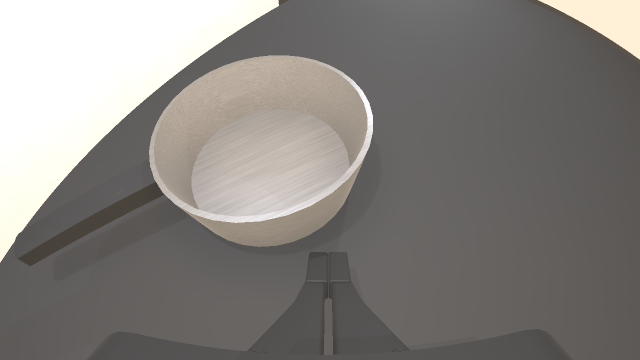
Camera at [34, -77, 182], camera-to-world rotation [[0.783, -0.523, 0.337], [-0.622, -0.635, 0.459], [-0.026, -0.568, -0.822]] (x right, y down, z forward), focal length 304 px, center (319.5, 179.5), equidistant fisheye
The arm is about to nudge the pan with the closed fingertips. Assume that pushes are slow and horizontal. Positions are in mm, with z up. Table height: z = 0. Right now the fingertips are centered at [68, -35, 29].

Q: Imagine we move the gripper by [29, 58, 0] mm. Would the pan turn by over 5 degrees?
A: Yes

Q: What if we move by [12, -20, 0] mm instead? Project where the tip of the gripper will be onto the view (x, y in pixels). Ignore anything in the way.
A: [370, 274]

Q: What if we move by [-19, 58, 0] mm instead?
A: [241, 206]

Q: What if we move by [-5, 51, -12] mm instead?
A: [270, 211]

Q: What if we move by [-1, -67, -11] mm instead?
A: [407, 356]
